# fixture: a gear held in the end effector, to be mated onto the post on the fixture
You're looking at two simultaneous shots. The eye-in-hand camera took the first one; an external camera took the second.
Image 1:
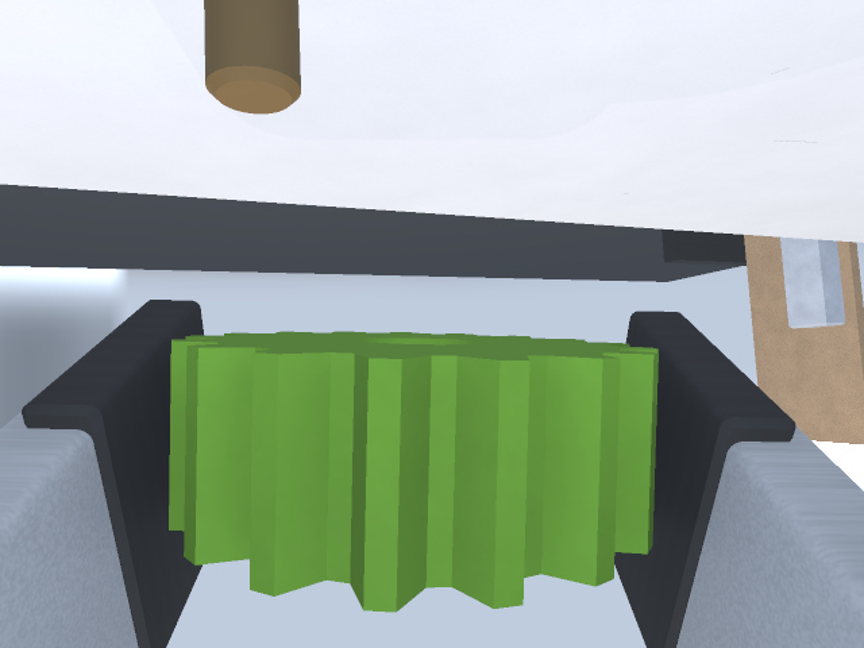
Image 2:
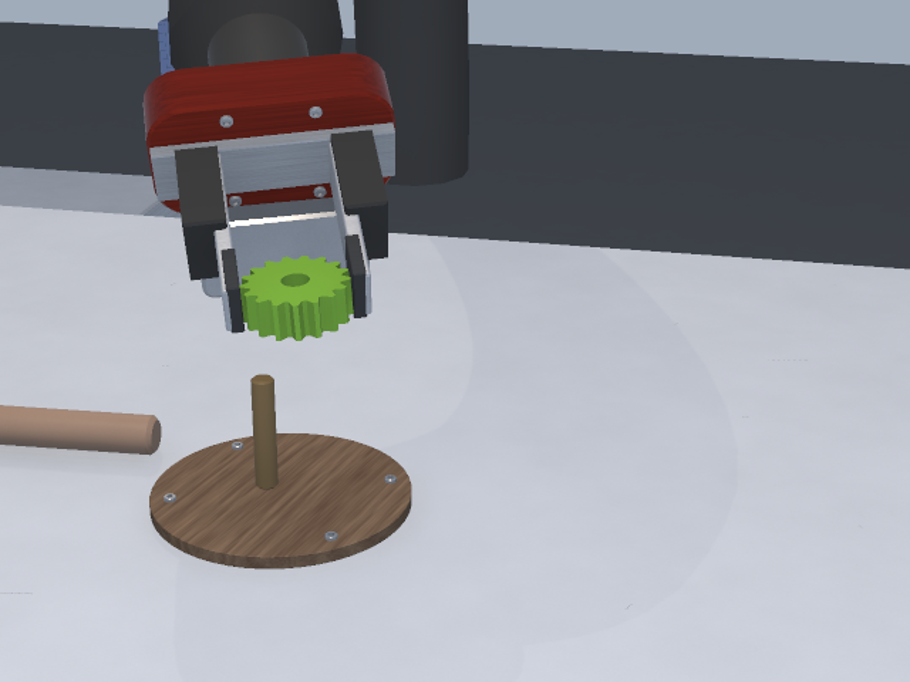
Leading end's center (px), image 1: (418, 340)
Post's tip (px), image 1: (254, 98)
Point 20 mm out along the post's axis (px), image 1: (259, 309)
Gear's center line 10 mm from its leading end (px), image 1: (415, 453)
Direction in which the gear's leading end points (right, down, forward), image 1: [0.02, -1.00, -0.02]
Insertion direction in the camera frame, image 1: [-0.05, -1.00, 0.09]
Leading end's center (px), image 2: (298, 314)
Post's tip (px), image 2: (262, 377)
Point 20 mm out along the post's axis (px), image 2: (260, 327)
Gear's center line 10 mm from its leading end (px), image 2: (296, 290)
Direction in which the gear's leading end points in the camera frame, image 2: [0.04, 0.87, 0.49]
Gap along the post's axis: 23.7 mm
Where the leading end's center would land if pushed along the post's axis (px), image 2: (300, 373)
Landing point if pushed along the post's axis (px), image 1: (406, 84)
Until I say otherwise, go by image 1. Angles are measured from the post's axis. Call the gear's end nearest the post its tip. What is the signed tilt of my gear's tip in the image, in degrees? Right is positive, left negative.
3°
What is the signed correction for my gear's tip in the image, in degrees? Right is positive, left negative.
-3°
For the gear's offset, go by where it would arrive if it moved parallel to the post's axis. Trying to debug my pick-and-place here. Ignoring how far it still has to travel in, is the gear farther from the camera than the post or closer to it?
Closer
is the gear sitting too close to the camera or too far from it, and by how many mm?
too close to the camera, 3.5 mm
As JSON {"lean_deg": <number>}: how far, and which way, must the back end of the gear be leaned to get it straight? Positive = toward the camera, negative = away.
{"lean_deg": 7}
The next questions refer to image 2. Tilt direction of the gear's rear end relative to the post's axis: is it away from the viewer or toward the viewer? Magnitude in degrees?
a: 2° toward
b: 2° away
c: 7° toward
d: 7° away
c
